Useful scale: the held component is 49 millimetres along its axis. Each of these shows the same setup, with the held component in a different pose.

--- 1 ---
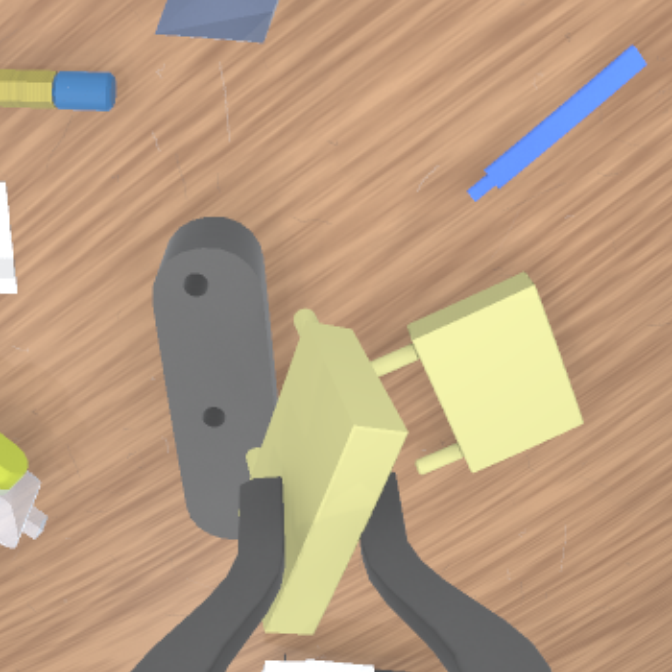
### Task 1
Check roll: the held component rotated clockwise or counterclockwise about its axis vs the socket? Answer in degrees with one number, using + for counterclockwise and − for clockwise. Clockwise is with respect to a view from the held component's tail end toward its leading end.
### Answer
-22
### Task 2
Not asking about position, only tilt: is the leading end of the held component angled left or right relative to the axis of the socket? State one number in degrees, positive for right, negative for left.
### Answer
-11
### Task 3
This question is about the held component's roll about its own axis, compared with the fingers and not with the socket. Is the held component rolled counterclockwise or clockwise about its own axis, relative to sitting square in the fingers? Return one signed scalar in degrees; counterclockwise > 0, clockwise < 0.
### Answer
-22
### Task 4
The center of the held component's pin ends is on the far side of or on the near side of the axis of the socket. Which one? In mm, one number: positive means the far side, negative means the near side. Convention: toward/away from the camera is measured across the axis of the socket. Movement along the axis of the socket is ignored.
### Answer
-3.3
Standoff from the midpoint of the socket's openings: 20.2 mm

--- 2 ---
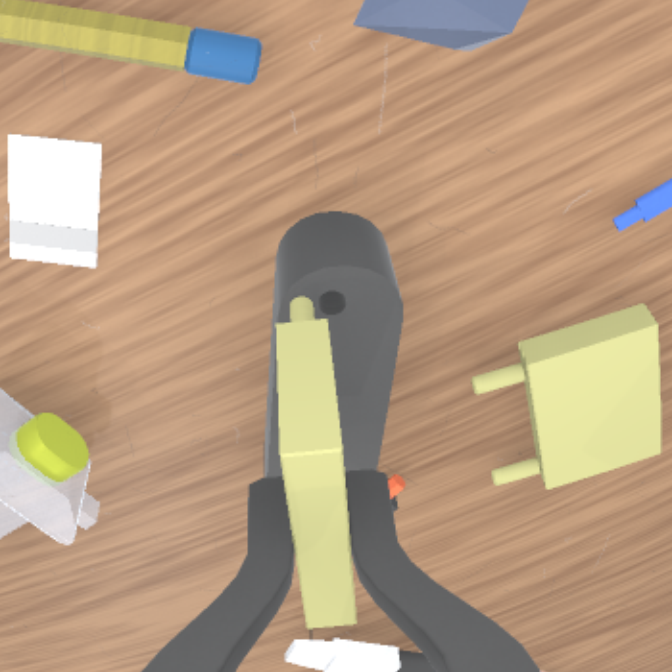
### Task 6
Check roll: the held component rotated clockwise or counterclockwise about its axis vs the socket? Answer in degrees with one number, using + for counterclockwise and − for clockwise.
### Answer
+10
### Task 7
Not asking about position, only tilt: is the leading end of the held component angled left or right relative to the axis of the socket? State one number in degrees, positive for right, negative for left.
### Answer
0
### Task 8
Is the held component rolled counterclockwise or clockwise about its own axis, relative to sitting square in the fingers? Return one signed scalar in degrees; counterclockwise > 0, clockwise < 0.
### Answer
+2
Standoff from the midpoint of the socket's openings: 0.1 mm

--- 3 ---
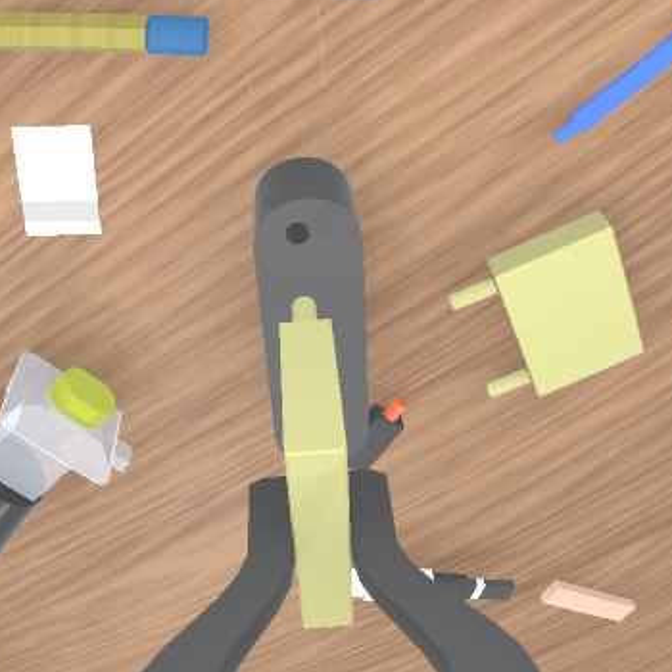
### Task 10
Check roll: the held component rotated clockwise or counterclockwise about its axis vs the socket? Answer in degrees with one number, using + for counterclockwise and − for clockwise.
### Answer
0
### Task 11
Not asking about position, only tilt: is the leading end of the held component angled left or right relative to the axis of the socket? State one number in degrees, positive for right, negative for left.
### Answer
0
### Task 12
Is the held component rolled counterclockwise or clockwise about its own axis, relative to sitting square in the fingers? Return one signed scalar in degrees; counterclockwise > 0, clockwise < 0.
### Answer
0
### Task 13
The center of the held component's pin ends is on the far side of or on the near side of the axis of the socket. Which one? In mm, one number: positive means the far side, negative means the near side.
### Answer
0.0
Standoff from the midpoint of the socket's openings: 29.7 mm

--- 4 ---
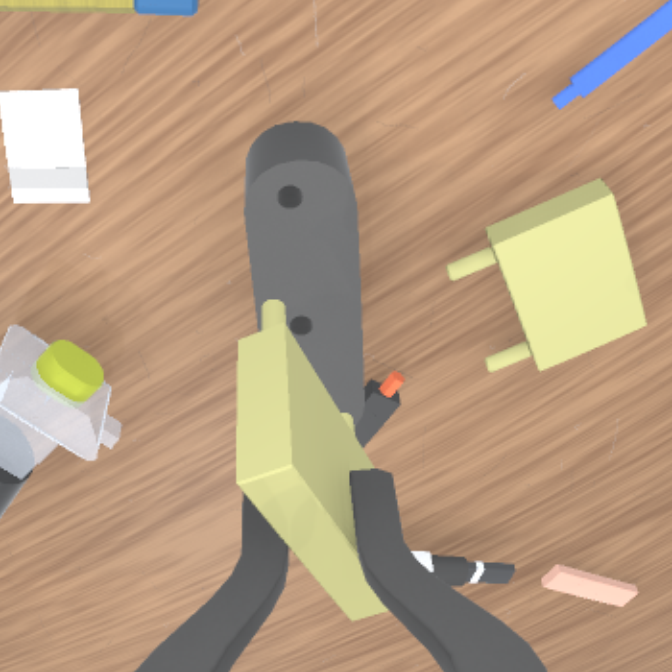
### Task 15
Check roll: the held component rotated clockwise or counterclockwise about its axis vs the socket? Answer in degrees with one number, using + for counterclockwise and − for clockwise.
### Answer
+21
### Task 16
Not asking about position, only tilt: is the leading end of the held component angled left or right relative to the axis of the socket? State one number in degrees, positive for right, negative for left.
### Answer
0
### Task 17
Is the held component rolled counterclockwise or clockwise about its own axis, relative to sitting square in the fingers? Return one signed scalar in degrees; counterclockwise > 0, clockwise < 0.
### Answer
+21
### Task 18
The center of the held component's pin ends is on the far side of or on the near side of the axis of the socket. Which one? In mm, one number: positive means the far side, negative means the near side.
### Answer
+7.8
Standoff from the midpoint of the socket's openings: 28.9 mm

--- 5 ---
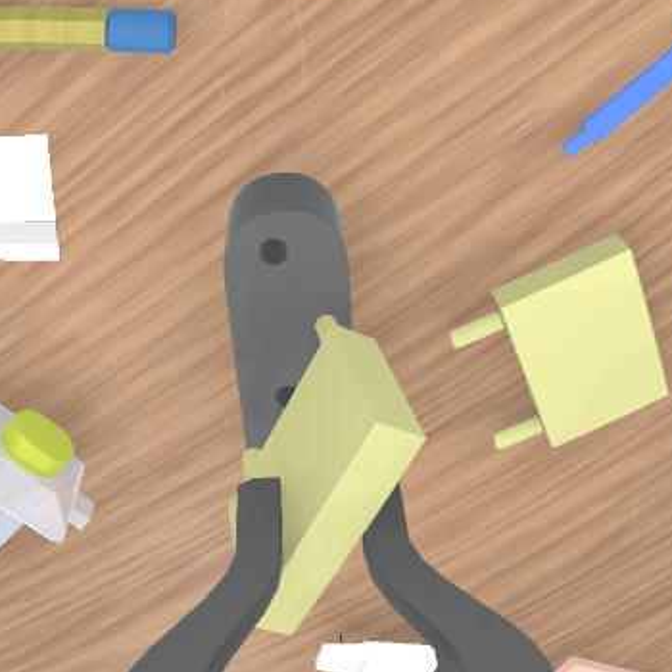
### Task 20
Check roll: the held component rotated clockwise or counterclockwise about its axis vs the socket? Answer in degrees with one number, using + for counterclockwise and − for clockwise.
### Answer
-31
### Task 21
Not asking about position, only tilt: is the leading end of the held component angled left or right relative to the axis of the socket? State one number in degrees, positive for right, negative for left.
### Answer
-7
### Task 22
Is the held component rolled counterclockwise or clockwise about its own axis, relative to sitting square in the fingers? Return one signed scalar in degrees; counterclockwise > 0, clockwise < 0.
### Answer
-31
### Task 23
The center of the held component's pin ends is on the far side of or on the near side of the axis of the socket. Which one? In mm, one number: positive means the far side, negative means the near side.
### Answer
+13.5
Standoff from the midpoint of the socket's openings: 4.6 mm

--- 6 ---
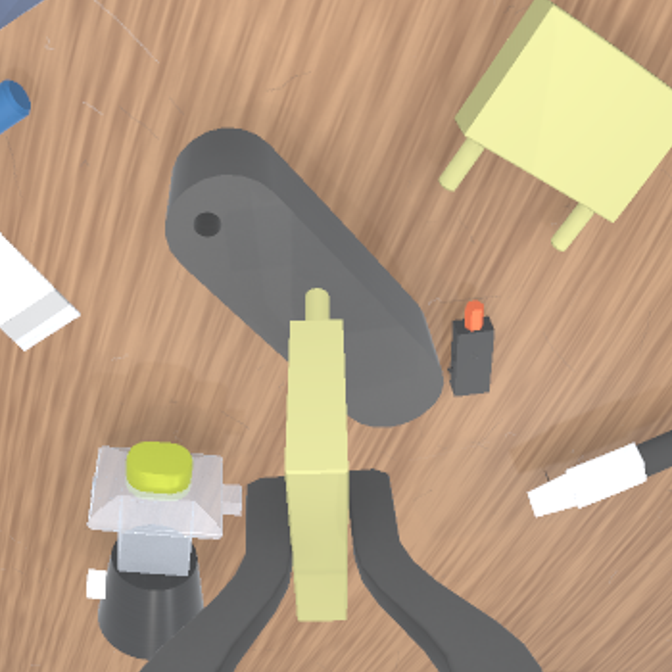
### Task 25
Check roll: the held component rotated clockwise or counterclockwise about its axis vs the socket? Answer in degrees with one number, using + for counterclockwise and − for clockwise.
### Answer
-36
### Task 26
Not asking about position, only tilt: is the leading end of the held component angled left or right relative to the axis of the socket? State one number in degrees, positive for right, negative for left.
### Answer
+5
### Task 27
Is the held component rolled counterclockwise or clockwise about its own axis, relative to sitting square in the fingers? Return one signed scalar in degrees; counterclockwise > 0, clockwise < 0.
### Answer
-1
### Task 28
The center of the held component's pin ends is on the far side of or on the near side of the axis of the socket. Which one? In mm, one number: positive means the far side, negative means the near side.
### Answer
+13.4
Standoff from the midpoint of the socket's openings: 13.3 mm
